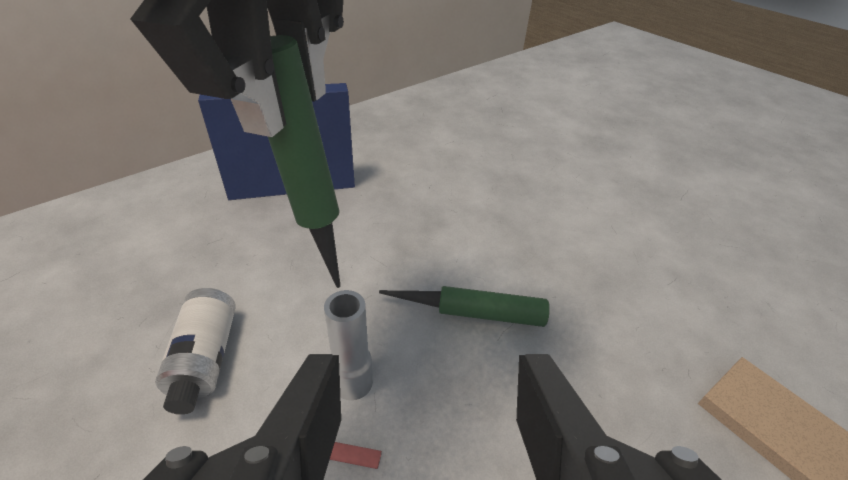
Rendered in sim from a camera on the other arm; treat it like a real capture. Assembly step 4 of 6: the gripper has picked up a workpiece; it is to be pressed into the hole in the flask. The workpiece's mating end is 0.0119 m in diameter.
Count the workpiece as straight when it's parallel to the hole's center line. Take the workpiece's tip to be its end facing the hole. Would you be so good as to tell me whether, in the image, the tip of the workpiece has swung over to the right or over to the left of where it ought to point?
It has swung 6.9° over to the right.

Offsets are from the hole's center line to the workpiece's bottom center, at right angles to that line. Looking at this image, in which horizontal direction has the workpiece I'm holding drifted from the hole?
To the left.

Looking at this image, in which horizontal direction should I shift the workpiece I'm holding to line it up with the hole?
To the right.

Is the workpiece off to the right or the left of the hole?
It's off to the left.

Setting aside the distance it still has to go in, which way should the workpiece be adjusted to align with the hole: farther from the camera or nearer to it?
Nearer

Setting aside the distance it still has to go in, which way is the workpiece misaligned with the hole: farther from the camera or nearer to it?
Farther

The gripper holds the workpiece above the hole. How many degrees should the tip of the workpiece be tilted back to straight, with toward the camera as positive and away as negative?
-4.8°

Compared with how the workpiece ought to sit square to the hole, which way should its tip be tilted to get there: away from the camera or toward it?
Away from the camera

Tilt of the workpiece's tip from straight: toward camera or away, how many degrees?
Toward, 4.8°
